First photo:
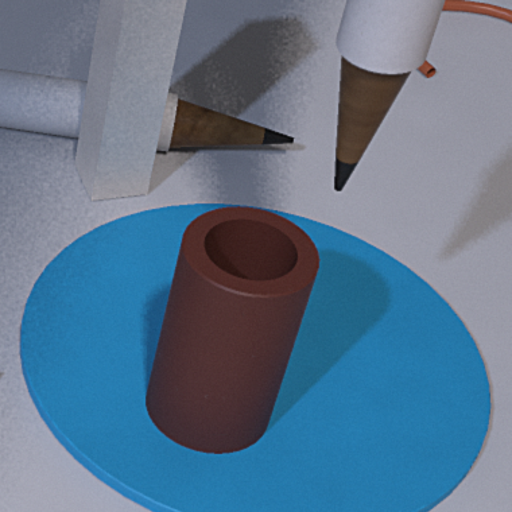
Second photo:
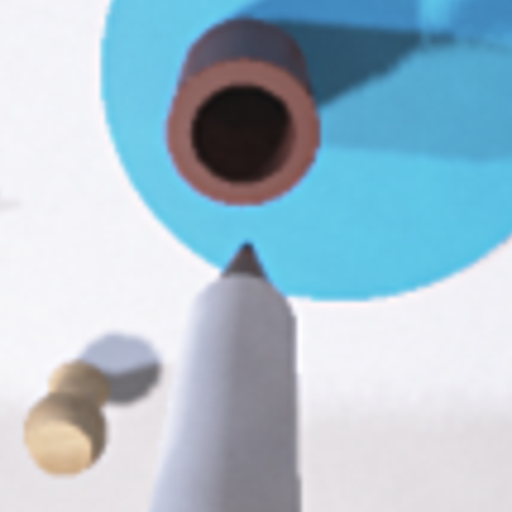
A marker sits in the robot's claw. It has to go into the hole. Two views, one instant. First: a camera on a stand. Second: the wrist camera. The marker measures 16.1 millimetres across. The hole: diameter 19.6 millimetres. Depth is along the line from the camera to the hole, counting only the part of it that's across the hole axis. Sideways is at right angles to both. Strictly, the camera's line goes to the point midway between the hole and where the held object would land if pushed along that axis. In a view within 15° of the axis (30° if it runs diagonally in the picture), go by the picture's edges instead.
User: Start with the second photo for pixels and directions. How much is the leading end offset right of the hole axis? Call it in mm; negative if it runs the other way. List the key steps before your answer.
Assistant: Leading end at x=247, y=245, hole at x=243, y=134
Gap along the axis ≈ 22.9 mm
Pushed straight in, it lands at x=247, y=202
Its miss has a component of 5.5 px right
Scale that way ≈ 5.37 px/mm
Offset = 5.5 / 5.37 = 1.0 mm
Answer: 1.0

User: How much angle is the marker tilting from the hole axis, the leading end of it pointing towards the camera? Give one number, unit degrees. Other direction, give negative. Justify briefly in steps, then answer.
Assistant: If it were straight, the marker would be seen about 21° from end-on
It's seen about 21° from end-on
Its rear end leans 21 - 21 = 0°
Answer: 0

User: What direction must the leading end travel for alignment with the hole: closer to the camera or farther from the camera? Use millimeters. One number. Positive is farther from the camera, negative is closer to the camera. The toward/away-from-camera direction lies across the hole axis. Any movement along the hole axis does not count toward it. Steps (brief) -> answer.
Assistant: The second photo: leading end at x=247, y=245, hole at x=243, y=134
The first photo: leading end at x=338, y=188, hole at x=250, y=249
Let g be the gap along the axis, d the offset away from the second photo's camera, and s the offset to the right in the second photo
s ≈ 1.0 mm
In the second photo it looks 18.9 mm out along the axis: 0.26 g + 0.97 d - 0.01 s = 18.9
In the first photo it looks 15.5 mm out along the axis: 0.77 g - 0.21 d + 0.6 s = 15.5
Solving: g = 23.0 mm, d = 13.3 mm
Answer: -13.3

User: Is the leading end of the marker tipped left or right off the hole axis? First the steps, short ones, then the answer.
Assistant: Leading end at x=247, y=245
50 mm back along its center line: x=236, y=381
If it were straight, that would be at x=246, y=382
The difference has a component of 10.8 px left
At about 7.73 px/mm, that's 10.8 / 7.73 = 1.4 mm
Its rear end leans asin(1.4 / 50) = 2° that way, so its leading end points right
Answer: right
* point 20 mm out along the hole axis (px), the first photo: x=271, y=174
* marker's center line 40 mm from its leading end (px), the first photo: x=390, y=15
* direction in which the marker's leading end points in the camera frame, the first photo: [-0.01, 0.68, 0.73]
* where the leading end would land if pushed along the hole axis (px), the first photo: x=310, y=274
